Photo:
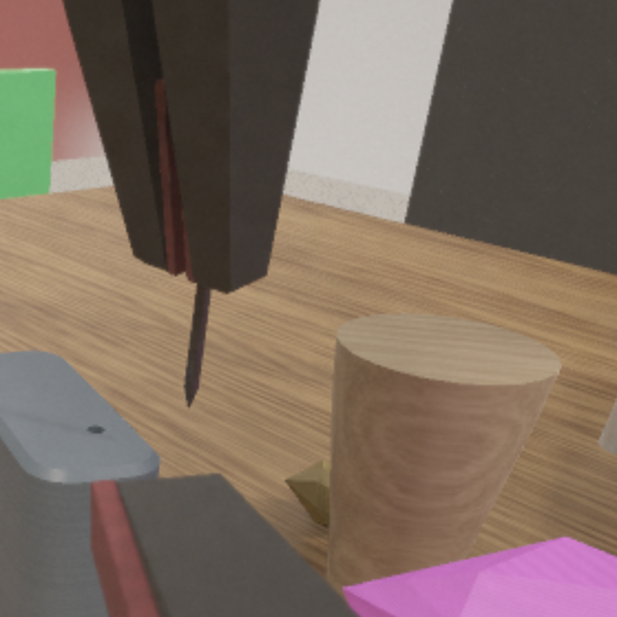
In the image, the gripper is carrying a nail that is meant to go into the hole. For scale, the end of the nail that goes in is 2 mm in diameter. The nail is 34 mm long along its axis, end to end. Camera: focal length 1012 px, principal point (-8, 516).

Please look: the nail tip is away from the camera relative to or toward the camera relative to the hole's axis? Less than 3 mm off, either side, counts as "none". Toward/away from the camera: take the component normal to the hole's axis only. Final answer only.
toward
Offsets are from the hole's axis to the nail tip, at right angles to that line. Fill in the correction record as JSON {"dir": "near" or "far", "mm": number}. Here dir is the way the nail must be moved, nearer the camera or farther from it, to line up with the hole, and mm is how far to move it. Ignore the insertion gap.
{"dir": "far", "mm": 6.2}
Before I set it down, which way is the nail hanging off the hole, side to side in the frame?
Right
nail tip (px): (188, 407)
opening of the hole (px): (96, 429)
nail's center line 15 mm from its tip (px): (202, 298)
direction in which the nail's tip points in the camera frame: [-0.02, 0.87, 0.49]
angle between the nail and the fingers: 13 degrees
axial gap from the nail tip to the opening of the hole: 7.2 mm
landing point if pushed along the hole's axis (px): (182, 455)
